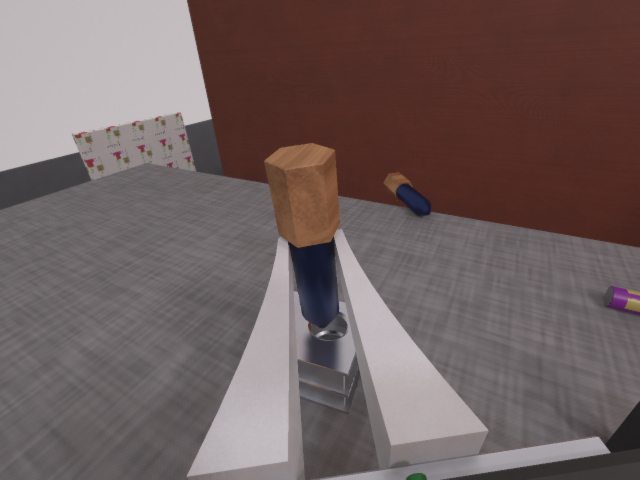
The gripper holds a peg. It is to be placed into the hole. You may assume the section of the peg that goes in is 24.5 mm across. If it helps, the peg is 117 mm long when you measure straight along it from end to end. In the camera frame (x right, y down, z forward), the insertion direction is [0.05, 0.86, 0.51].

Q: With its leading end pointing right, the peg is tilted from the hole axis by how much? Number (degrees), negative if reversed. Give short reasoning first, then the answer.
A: Leading end at (322, 324)
50 mm back along its center line: (314, 267)
If it were straight, that would be at (318, 263)
The difference has a component of 4.1 px left
At about 1.71 px/mm, that's 4.1 / 1.71 = 2.4 mm
Its back end leans asin(2.4 / 50) = 3° that way, so its leading end points right
=> 3
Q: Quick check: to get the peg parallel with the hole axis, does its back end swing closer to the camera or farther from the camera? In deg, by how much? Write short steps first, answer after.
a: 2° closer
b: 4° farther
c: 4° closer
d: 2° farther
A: Leading end at (322, 324)
50 mm back along its center line: (314, 267)
If it were straight, that would be at (318, 263)
The difference has a component of 3.6 px closer to the camera
At about 0.99 px/mm, that's 3.6 / 0.99 = 3.6 mm
Its back end leans asin(3.6 / 50) = 4° that way, so its leading end points farther from the camera
=> b
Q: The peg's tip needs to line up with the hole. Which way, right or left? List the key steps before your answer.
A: Leading end at (322, 324), hole at (329, 324)
Gap along the axis ≈ 0.5 mm
Pushed straight in, it lands at (322, 324)
Its miss has a component of 6.7 px left
Scale that way ≈ 1.49 px/mm
Offset = 6.7 / 1.49 = 4.5 mm
=> Right
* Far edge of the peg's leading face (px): (322, 320)
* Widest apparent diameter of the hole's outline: 37 px
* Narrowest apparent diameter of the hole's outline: 27 px
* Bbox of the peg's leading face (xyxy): [317, 320, 327, 328]
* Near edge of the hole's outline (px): (330, 338)
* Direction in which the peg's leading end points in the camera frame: [0.09, 0.81, 0.57]
